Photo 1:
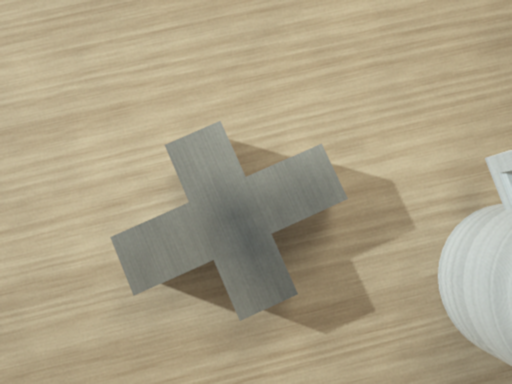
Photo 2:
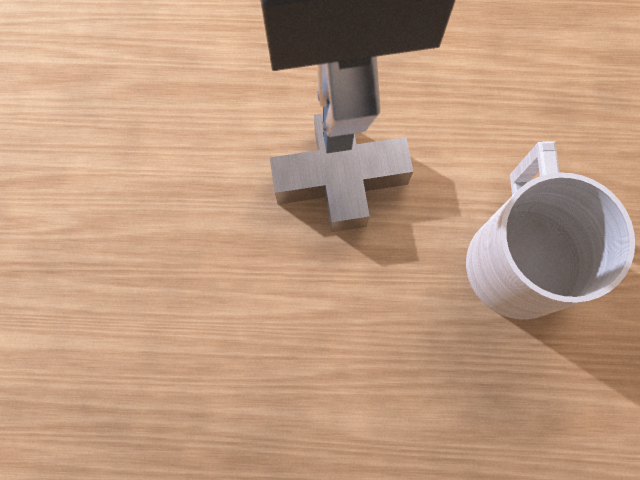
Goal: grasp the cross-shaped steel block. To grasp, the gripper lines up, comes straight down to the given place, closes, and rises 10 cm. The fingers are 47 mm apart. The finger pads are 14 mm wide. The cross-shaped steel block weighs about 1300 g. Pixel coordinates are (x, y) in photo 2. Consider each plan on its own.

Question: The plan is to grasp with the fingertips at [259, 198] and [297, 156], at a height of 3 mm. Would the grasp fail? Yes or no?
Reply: Yes

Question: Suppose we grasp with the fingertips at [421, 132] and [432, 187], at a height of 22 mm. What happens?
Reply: The fingers miss it, and close on air.

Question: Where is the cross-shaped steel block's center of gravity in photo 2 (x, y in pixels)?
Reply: [340, 171]
